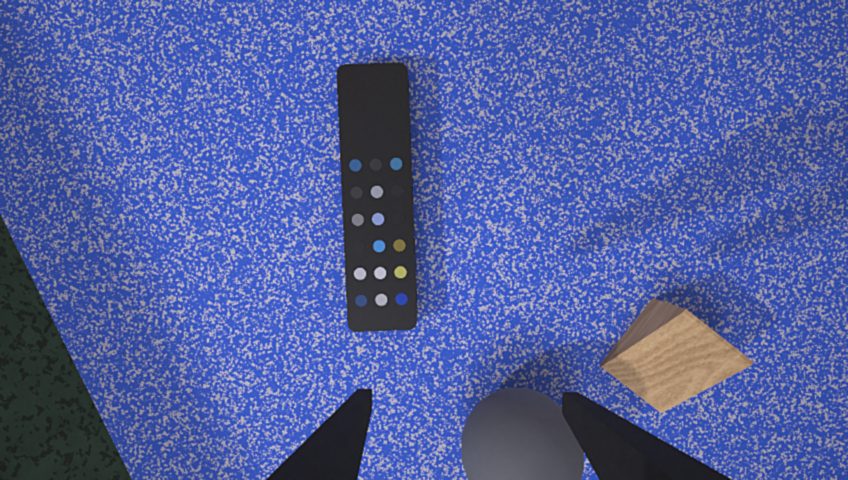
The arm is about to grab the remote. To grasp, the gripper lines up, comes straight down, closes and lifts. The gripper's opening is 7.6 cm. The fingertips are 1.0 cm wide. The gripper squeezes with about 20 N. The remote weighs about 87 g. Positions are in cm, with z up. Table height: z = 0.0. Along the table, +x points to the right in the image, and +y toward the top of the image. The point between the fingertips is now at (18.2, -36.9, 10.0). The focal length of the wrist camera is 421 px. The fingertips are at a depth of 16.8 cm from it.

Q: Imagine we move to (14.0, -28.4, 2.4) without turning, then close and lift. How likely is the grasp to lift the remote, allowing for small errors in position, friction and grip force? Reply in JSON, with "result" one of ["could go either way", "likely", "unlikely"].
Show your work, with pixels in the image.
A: Open fingertips: (313, 197) and (446, 200)
Their height above the table: 2.4 cm
Way in: clear.
Between the pads: nothing. They close 0.8 cm short of it.
Answer: {"result": "unlikely"}

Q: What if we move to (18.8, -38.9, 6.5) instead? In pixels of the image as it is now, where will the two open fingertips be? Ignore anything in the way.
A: (393, 409) and (550, 411)

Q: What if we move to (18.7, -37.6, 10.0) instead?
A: (384, 416) and (573, 419)

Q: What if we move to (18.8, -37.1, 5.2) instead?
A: (396, 364) and (543, 366)

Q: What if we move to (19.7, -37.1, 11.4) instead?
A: (407, 421) and (614, 424)
